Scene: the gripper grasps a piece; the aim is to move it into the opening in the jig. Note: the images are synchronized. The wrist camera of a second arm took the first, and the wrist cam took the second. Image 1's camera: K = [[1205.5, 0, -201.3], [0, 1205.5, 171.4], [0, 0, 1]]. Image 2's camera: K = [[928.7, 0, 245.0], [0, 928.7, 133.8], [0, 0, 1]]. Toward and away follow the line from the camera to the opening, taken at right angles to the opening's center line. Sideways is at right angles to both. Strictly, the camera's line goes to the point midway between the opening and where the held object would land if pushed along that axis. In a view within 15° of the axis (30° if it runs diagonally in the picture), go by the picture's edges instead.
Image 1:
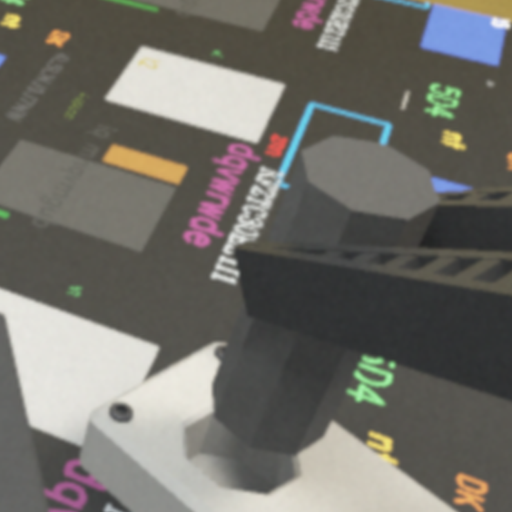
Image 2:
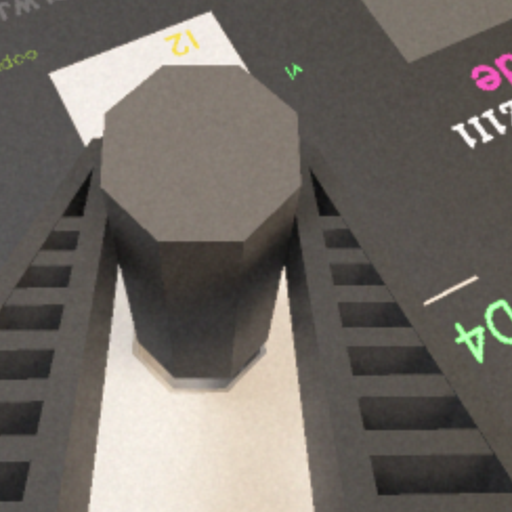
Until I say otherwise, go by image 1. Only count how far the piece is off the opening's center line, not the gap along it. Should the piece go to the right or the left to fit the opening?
It should go to the left.
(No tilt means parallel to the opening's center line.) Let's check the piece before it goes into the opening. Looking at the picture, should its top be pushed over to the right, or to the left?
Left
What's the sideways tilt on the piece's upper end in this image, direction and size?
Right, 3°
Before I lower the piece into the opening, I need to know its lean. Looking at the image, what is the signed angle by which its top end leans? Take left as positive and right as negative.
-3°
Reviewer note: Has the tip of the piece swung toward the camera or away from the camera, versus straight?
The tip has swung 2° away from the camera.
